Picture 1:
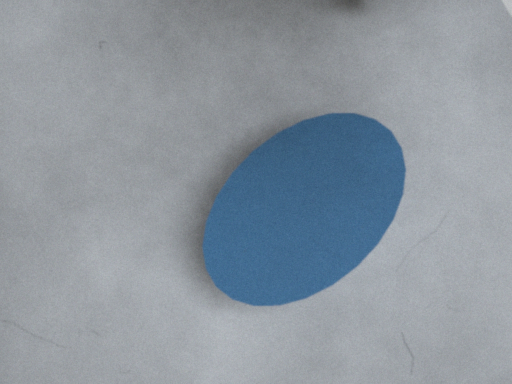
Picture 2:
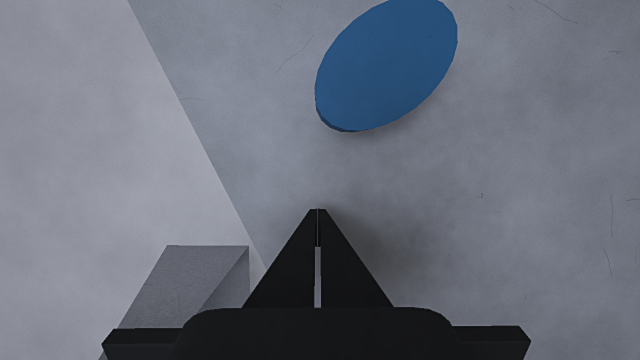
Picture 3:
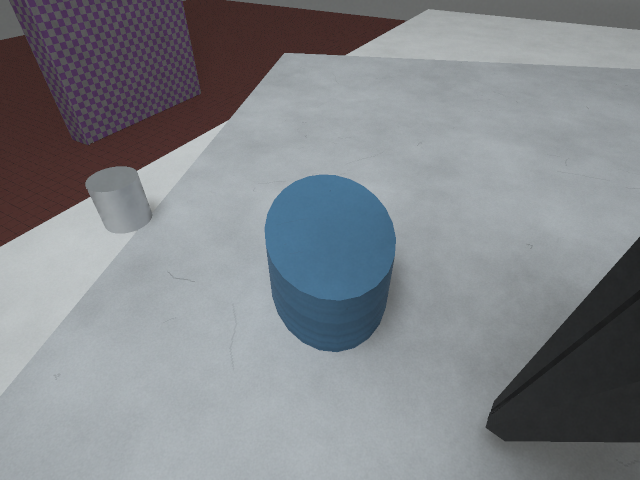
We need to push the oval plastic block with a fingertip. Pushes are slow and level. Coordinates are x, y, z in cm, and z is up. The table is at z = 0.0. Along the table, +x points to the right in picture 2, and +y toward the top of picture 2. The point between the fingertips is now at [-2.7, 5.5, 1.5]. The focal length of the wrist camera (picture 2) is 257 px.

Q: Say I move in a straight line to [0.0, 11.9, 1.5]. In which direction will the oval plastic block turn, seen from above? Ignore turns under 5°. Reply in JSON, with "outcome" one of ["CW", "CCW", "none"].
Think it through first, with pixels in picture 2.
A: The push goes from [317, 212] to [362, 108].
In picture 2, it goes mostly up.
The center of mass is at [378, 73].
The push's line passes through the center of mass.
Pushing up, through the center of mass, slides it with almost no turn.
Answer: {"outcome": "none"}

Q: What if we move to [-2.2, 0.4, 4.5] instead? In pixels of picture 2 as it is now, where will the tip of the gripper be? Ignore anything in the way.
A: [326, 317]

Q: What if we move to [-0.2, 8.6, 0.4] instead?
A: [355, 162]

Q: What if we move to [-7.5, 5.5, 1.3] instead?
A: [243, 211]

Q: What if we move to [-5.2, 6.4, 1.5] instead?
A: [278, 199]

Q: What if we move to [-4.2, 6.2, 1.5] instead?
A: [294, 202]
